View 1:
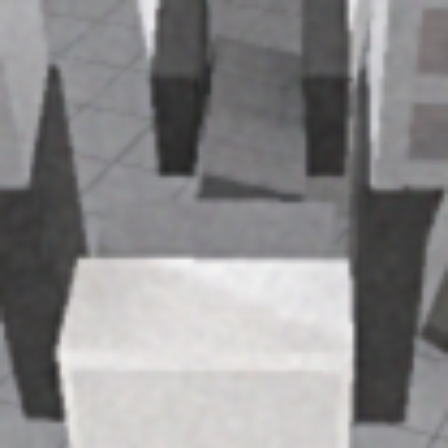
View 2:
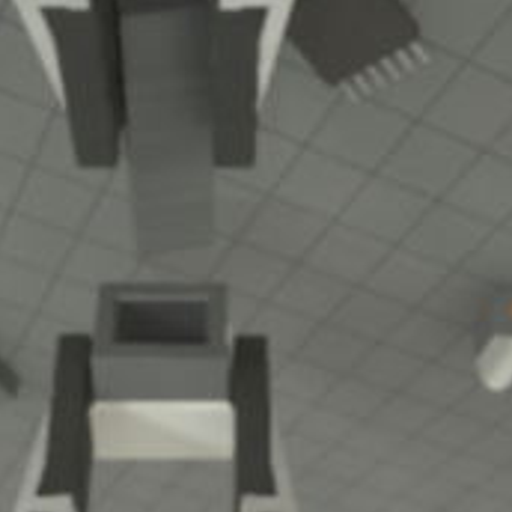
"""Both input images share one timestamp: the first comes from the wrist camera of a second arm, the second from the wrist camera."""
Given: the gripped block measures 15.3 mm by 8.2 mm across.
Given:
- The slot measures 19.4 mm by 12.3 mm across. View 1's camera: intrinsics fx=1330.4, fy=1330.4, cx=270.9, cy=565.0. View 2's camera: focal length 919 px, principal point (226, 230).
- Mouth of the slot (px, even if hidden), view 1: (222, 274)
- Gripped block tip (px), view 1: (248, 209)
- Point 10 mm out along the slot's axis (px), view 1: (225, 235)
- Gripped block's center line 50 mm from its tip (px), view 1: (253, 73)
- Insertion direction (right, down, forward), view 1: [-0.02, 0.70, -0.72]
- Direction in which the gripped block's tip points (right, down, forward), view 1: [-0.01, 0.67, -0.74]
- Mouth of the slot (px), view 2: (161, 318)
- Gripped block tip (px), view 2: (172, 238)
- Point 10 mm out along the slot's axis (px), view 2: (160, 286)
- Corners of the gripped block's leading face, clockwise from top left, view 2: (131, 231), (204, 219), (214, 245), (138, 258)
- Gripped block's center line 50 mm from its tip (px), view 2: (162, 12)
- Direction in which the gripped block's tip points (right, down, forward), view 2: [-0.01, 0.75, 0.66]
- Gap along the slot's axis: 22 mm
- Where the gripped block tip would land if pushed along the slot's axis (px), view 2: (174, 310)
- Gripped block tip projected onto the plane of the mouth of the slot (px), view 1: (243, 290)
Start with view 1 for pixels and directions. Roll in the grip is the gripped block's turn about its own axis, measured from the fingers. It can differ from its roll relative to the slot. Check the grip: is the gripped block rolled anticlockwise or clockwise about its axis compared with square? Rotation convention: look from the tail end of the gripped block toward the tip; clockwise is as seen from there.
Anticlockwise
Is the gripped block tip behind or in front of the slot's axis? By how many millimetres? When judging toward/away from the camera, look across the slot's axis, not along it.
Behind, 2 mm
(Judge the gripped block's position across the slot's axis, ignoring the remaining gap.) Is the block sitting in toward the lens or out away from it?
out
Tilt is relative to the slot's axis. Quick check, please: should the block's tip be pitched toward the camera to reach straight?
No
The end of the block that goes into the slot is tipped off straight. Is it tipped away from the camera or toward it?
toward
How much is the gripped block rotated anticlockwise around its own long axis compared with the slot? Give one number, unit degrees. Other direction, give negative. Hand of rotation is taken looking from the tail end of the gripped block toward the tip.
13.8
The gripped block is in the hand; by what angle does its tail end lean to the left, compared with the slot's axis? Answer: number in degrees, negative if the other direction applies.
0.4
